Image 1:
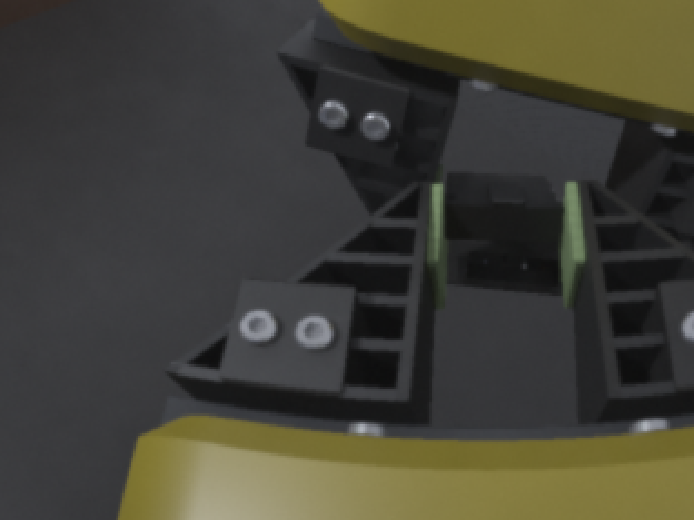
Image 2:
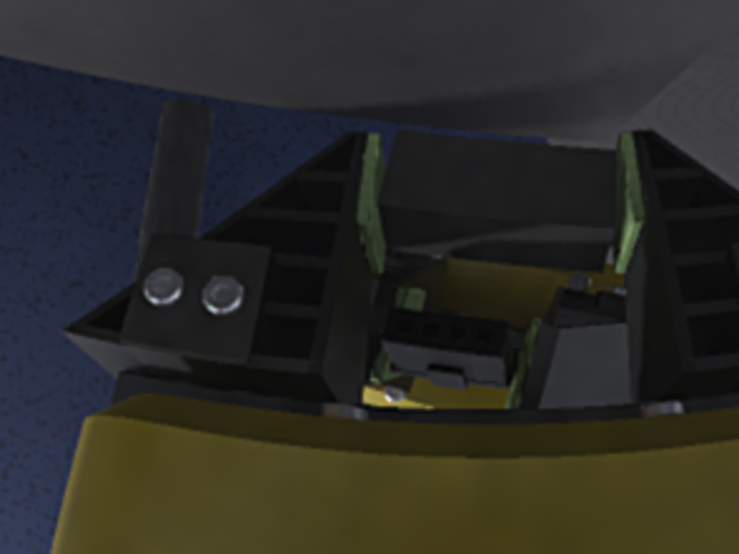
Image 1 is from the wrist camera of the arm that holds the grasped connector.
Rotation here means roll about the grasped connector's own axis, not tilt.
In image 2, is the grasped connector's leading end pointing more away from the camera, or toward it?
toward

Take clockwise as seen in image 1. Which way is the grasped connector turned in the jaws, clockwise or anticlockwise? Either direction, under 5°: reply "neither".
clockwise
